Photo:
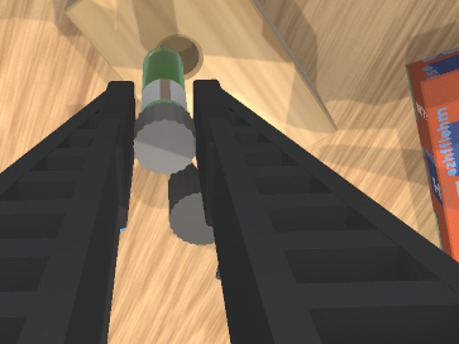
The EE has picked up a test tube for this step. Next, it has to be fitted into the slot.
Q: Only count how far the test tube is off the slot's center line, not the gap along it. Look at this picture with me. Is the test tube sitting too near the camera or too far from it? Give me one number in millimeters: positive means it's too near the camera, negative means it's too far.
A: +1.3 mm

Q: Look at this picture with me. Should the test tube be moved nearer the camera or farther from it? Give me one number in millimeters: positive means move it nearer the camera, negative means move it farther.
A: -1.3 mm

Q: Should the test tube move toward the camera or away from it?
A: away

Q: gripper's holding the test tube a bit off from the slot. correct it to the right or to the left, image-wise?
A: to the right

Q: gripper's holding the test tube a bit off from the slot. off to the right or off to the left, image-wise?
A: to the left
